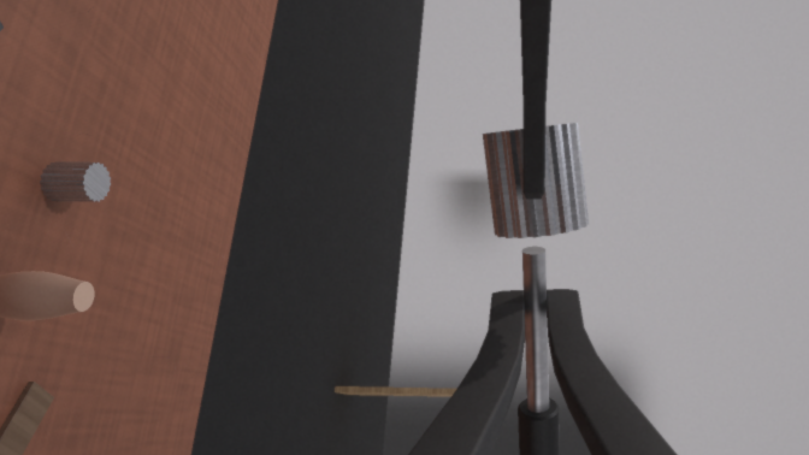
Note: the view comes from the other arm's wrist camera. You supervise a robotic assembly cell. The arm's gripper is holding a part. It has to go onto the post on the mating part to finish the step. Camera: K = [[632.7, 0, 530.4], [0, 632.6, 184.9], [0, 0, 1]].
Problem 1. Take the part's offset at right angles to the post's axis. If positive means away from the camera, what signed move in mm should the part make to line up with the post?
+9 mm

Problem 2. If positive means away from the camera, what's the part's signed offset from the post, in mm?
-9 mm

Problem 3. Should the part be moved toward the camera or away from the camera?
away from the camera

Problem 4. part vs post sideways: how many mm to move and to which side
2 mm, left

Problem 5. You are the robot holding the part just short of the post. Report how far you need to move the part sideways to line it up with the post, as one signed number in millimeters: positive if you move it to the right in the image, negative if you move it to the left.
-2 mm

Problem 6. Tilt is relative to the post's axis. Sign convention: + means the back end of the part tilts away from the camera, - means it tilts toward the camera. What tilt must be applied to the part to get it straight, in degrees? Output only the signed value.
-9

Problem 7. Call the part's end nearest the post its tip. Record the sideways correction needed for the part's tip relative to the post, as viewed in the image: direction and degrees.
Left, 5°

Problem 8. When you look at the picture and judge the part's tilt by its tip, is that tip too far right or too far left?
The tip is too far right.

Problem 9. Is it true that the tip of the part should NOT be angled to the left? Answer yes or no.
no
